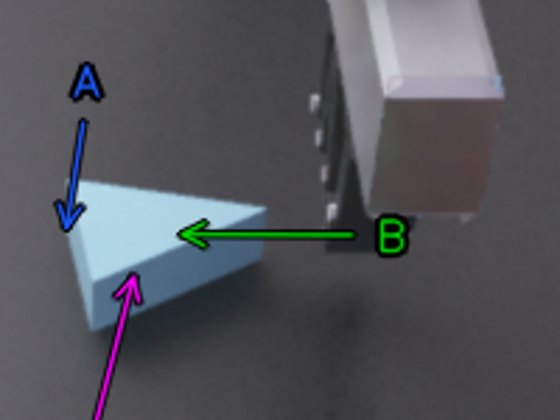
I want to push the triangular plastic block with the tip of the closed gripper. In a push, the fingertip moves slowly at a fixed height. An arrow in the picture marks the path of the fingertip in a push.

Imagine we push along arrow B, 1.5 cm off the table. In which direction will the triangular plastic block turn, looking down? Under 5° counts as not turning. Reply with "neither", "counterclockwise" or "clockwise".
counterclockwise
